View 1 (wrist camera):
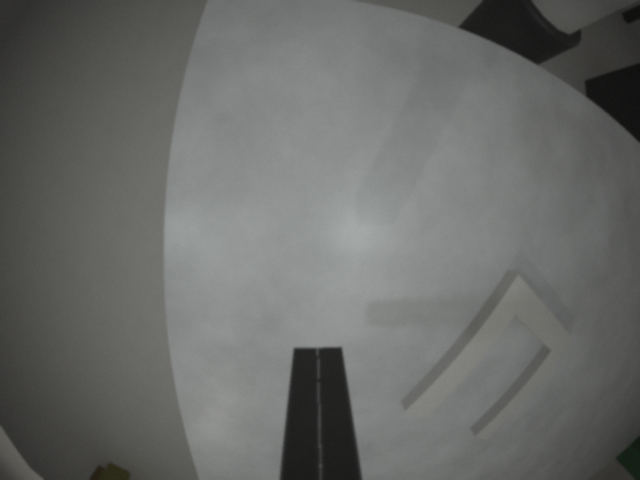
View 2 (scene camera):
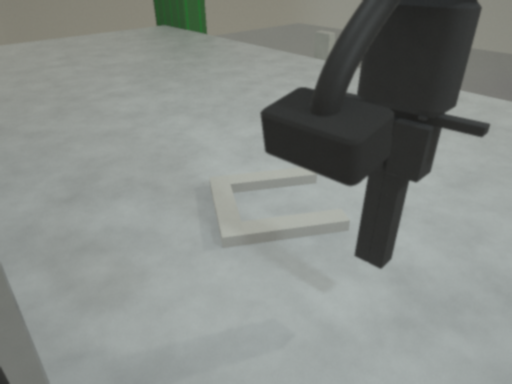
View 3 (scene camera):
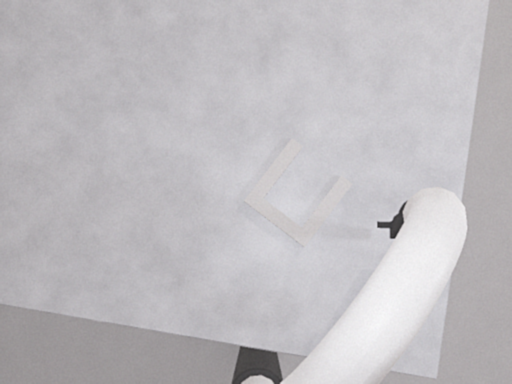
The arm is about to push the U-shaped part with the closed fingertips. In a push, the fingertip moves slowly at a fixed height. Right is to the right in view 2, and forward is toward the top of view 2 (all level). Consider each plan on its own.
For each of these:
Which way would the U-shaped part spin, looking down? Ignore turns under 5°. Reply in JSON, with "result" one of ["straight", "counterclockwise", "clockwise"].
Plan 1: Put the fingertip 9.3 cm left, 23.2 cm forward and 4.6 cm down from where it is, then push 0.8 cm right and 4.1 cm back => {"result": "straight"}
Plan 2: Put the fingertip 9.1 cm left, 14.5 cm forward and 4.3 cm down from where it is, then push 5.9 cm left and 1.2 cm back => {"result": "straight"}
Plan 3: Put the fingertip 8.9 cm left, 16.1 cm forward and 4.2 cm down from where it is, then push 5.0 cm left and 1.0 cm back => {"result": "counterclockwise"}
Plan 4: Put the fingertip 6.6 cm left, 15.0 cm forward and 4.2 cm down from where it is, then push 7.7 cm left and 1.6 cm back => {"result": "straight"}
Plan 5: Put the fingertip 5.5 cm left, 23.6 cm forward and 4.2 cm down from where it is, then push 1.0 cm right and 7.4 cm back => {"result": "clockwise"}
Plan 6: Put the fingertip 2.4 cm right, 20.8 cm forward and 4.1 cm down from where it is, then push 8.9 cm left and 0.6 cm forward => {"result": "counterclockwise"}
